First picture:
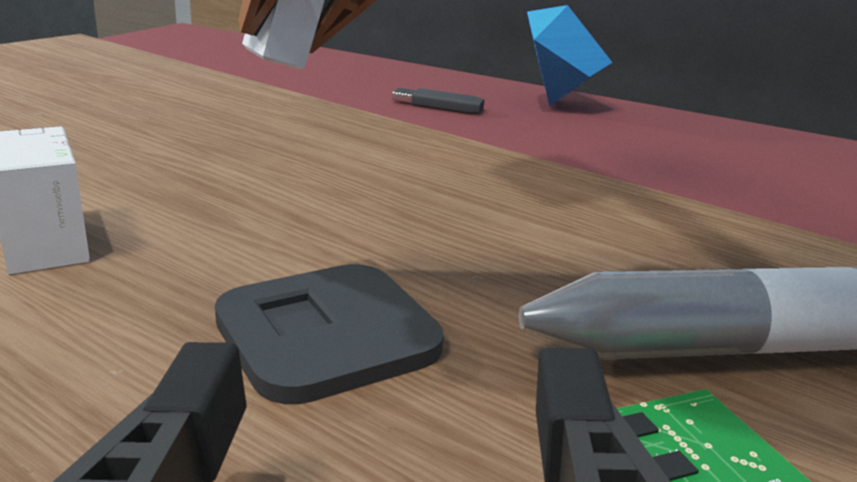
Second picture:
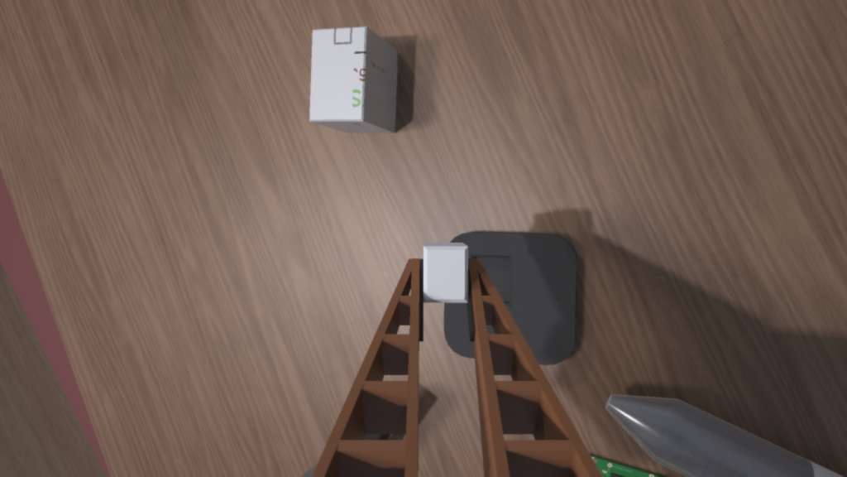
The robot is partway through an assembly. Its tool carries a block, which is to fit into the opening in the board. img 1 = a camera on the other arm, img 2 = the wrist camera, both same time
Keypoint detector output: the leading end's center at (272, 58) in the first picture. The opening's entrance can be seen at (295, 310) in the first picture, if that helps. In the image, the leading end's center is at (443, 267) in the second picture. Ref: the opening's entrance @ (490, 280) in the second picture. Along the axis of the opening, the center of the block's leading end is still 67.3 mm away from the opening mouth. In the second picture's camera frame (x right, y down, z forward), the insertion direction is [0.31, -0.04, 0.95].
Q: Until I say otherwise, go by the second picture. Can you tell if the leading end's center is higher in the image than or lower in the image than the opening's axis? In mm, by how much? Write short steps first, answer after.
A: Leading end at (443, 267), opening at (490, 280)
Gap along the axis ≈ 67.3 mm
Pushed straight in, it lands at (489, 252)
Its miss has a component of 28.1 px toward the top of the picture
Scale that way ≈ 2.47 px/mm
Offset = 28.1 / 2.47 = 11.4 mm
So: 11.4 mm higher

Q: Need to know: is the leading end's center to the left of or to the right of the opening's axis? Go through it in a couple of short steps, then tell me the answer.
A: Leading end at (443, 267), opening at (490, 280)
Gap along the axis ≈ 67.3 mm
Pushed straight in, it lands at (489, 252)
Its miss has a component of 1.6 px to the left
Scale that way ≈ 2.44 px/mm
Offset = 1.6 / 2.44 = 0.7 mm
So: Left

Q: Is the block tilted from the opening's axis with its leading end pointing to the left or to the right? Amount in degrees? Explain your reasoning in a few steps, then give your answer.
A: Leading end at (443, 267)
20 mm back along its center line: (445, 274)
If it were straight, that would be at (421, 274)
The difference has a component of 23.5 px to the right
At about 3.77 px/mm, that's 23.5 / 3.77 = 6.2 mm
Its rear end leans asin(6.2 / 20) = 18° that way, so its leading end points to the left
So: 18° left

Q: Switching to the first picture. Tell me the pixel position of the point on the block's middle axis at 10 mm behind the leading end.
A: (283, 19)

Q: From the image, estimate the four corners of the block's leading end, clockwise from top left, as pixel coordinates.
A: (246, 48), (280, 58), (299, 69), (263, 59)

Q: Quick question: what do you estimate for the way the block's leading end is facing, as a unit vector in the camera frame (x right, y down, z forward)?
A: [-0.33, 0.91, 0.26]

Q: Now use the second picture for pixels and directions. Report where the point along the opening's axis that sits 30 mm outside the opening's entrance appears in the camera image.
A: (474, 289)

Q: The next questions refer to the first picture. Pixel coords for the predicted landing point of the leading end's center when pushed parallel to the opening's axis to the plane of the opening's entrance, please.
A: (278, 292)

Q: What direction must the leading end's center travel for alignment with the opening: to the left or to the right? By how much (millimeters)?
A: 4.7 mm right

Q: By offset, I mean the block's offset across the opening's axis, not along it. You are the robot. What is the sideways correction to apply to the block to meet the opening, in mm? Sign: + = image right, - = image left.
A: +4.7 mm

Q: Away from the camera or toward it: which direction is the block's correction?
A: Toward the camera.

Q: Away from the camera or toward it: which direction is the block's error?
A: Away from the camera.
